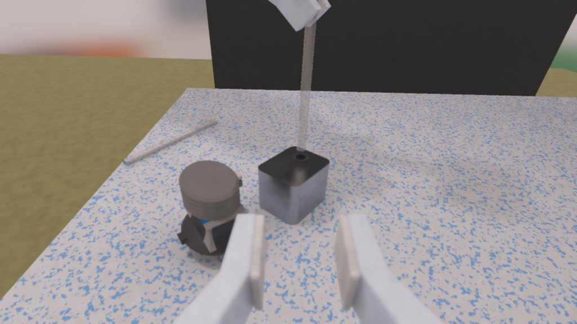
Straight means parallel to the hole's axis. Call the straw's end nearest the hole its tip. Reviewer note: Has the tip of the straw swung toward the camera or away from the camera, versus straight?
The tip has swung 1.7° toward the camera.
